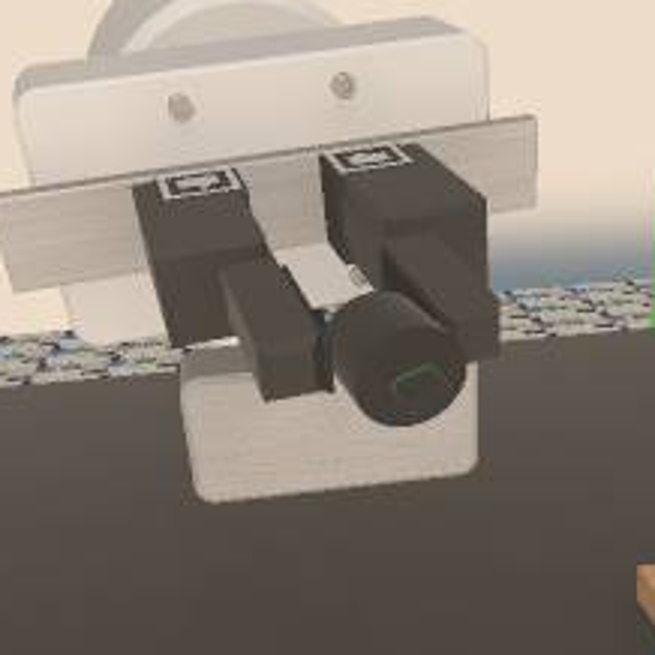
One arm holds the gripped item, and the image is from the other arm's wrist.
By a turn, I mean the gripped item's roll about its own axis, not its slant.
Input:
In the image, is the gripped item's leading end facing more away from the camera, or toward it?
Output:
Toward

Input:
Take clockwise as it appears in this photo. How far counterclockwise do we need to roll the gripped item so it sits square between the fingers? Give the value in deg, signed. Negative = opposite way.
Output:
-12

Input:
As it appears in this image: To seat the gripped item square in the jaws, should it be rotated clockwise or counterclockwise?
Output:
Clockwise

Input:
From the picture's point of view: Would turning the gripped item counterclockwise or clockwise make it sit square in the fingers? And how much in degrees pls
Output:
Clockwise, 12 degrees

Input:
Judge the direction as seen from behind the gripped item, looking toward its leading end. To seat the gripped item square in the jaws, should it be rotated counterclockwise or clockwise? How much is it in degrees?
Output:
Counterclockwise, 12 degrees
